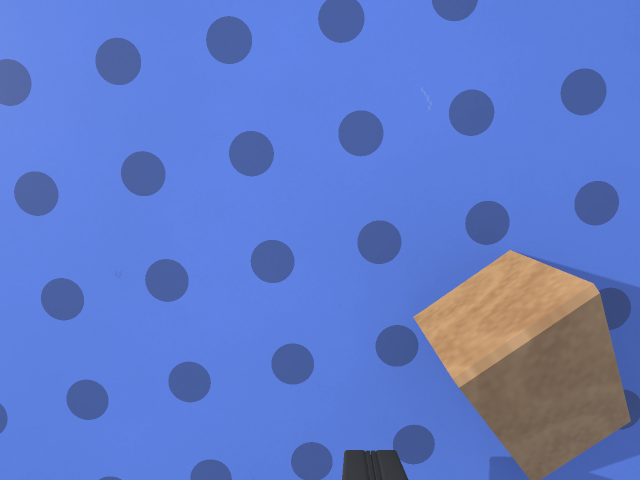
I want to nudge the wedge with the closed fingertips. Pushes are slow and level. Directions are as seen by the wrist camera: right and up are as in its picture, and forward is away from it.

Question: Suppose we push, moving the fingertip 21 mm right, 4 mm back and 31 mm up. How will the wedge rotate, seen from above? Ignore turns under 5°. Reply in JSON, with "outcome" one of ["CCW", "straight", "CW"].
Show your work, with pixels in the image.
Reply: The push goes from (370, 479) to (472, 342).
In the image, it goes mostly up.
The center of mass is at (524, 363). Projected to the push's height, it's at (533, 371).
The push's line passes left of the center of mass.
Pushing up, left of the center of mass, turns it clockwise.
Answer: {"outcome": "CW"}
